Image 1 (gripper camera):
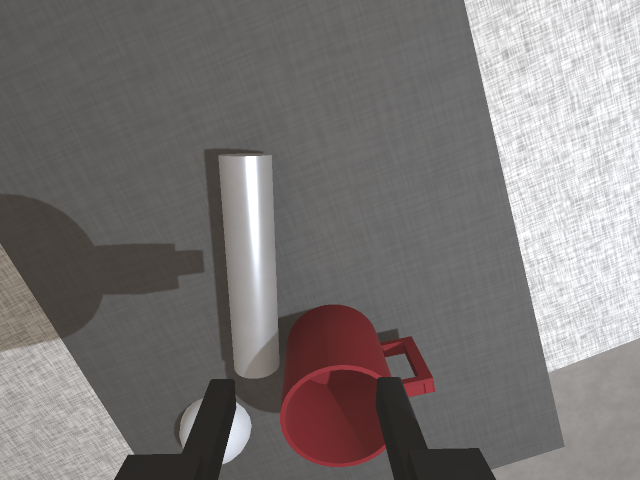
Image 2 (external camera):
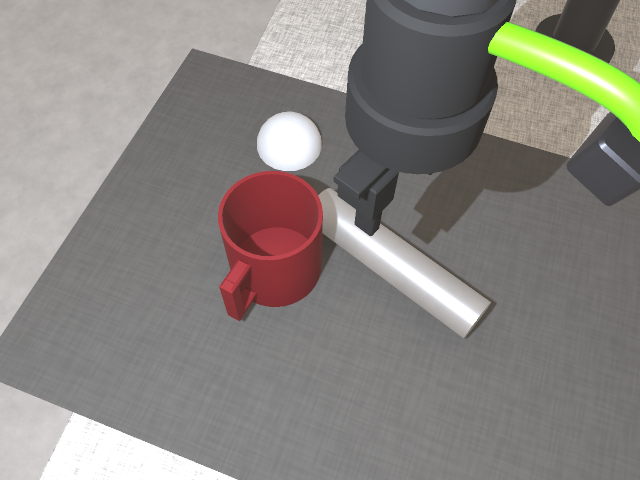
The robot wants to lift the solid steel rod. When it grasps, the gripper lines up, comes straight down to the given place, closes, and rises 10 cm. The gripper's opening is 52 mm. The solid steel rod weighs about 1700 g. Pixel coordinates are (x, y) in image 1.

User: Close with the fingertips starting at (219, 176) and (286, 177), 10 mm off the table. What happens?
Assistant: It swings in the fingers, since they grip too far from its center of mass.
